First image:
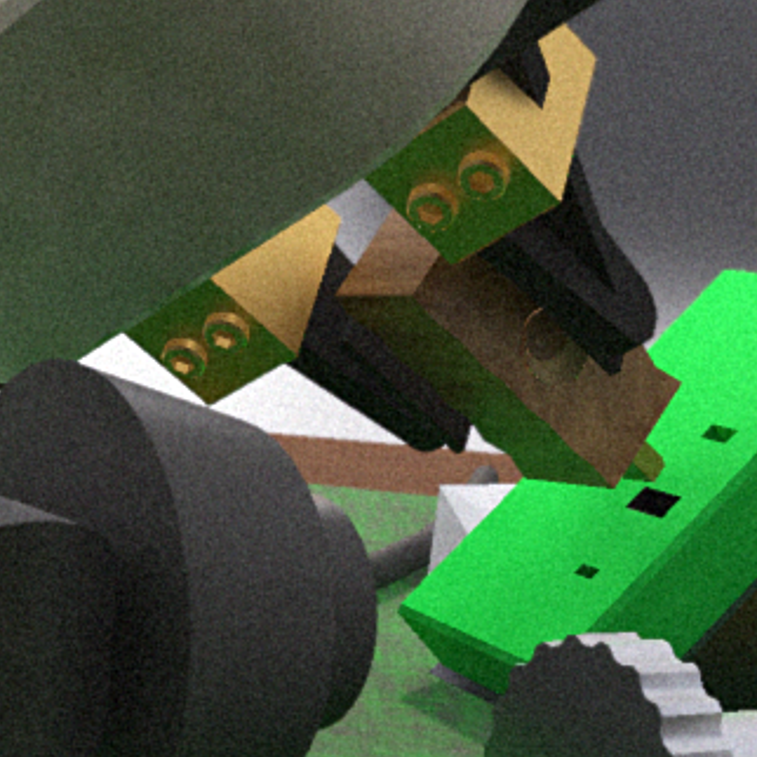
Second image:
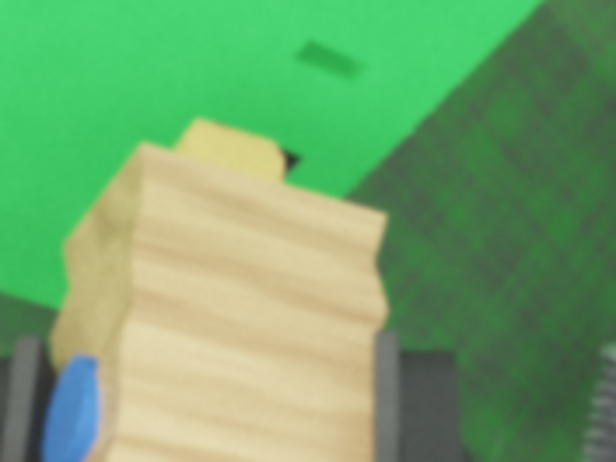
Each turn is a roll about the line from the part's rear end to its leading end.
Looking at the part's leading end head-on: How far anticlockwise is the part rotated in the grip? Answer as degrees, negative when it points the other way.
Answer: 30.7
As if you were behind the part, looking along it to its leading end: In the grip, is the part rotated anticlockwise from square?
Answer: No
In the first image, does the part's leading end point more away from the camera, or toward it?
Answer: Away
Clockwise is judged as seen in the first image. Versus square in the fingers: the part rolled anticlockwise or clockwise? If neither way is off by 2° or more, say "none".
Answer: Clockwise
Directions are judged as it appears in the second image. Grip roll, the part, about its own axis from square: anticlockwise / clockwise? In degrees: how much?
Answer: Clockwise, 30.7°
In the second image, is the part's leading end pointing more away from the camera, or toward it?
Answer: Away
